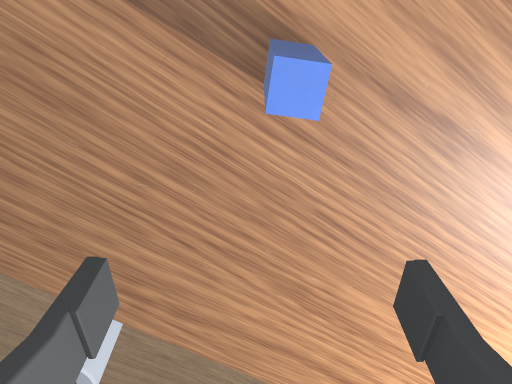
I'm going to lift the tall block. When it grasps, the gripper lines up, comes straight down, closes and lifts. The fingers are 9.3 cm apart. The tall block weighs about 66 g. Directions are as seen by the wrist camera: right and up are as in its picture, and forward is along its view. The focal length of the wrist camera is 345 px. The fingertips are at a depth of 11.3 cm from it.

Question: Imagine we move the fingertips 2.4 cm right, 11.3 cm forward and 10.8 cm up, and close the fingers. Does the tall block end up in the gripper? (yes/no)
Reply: yes

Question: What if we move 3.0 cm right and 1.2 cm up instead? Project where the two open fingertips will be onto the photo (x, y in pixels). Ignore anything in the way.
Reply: (204, 243) and (489, 245)

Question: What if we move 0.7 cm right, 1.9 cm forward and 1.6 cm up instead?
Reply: (152, 226) and (395, 228)

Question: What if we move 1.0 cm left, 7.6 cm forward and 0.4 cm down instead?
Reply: (153, 252) and (323, 253)

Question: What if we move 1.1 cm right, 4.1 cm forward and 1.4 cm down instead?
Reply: (177, 288) and (386, 290)

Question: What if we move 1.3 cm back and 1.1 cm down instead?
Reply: (94, 332) and (418, 335)

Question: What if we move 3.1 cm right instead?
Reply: (208, 281) and (493, 283)
